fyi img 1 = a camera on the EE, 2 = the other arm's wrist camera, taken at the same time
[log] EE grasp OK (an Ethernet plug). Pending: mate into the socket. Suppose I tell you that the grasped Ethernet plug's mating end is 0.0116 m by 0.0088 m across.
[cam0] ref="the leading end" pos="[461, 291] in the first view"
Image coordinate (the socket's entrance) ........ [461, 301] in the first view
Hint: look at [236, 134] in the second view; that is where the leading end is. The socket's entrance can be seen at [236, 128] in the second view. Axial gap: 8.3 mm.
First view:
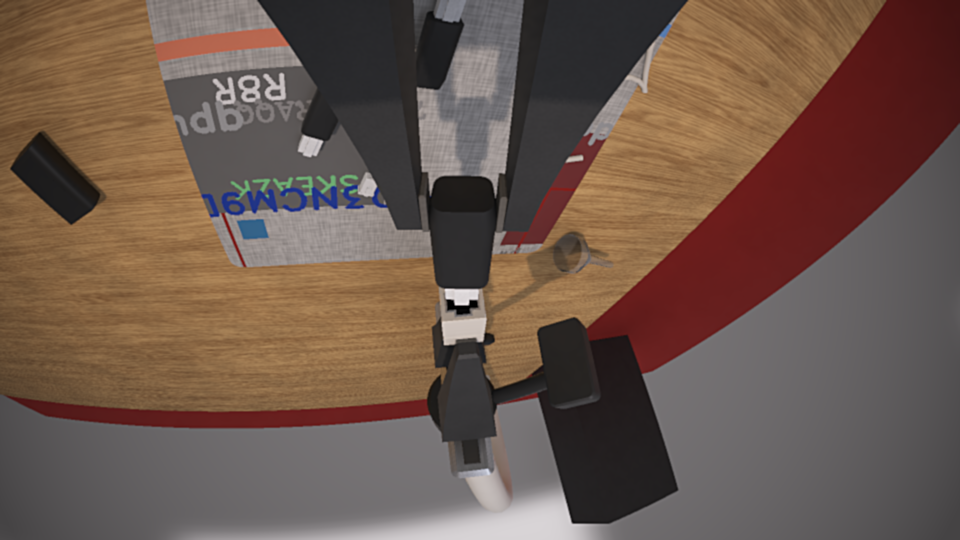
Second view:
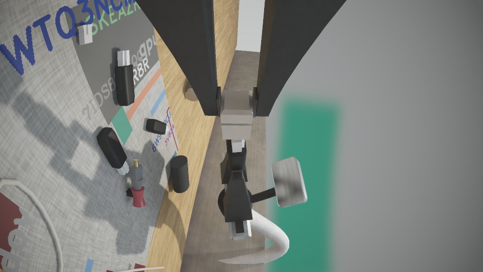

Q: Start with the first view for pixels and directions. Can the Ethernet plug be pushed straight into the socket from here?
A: No. Turn the Ethernet plug 6.5° anticlockwise, as seen from its back end. Then push it straight in.

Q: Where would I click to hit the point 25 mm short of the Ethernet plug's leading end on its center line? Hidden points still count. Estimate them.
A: [462, 255]

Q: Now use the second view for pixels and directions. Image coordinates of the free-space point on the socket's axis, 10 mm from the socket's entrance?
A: [236, 136]

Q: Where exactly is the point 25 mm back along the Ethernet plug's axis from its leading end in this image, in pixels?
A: [236, 151]

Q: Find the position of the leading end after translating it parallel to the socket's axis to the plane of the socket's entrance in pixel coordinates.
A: [236, 128]

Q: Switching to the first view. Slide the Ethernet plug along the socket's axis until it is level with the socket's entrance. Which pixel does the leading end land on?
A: [461, 301]

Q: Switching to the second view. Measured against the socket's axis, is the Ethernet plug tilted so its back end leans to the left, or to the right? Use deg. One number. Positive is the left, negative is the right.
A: -0.1
